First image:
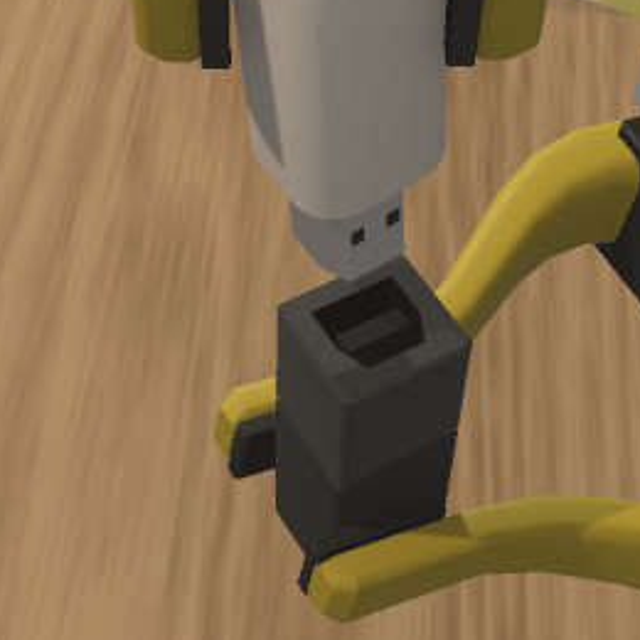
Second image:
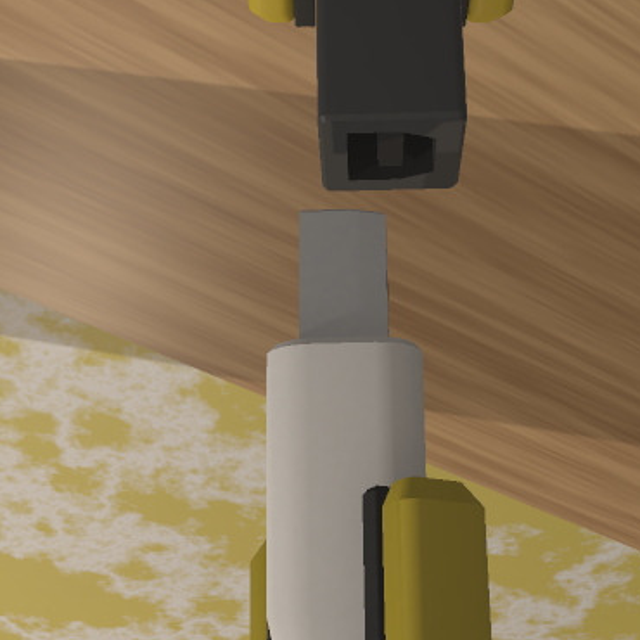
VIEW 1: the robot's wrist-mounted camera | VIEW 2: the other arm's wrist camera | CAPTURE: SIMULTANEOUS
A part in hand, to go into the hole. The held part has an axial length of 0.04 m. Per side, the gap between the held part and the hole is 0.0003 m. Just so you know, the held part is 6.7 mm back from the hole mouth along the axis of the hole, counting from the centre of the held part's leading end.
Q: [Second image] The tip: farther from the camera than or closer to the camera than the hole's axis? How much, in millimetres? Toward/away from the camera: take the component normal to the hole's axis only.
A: 0 mm
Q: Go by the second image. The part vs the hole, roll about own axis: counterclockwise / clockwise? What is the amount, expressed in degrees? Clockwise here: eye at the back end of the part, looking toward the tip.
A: 2° counterclockwise
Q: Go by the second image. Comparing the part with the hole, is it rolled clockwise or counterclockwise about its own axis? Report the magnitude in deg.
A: 2° counterclockwise
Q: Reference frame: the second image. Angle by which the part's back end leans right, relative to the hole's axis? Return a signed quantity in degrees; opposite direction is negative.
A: 0
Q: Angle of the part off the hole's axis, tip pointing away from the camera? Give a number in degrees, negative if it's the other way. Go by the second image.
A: -5
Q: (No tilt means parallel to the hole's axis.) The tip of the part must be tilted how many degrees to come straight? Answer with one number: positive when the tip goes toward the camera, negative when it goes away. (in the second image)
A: -5°
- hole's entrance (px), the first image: (374, 324)
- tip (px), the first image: (354, 241)
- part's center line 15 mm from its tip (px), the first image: (346, 123)
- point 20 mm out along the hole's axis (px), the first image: (387, 168)
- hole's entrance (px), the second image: (391, 156)
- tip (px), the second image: (344, 224)
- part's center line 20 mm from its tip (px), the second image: (347, 449)
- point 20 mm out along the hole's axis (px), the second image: (397, 367)
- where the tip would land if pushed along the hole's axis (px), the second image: (343, 156)
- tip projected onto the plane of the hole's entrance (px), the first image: (351, 290)
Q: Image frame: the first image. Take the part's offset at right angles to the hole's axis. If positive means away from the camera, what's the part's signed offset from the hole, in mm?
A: +4 mm
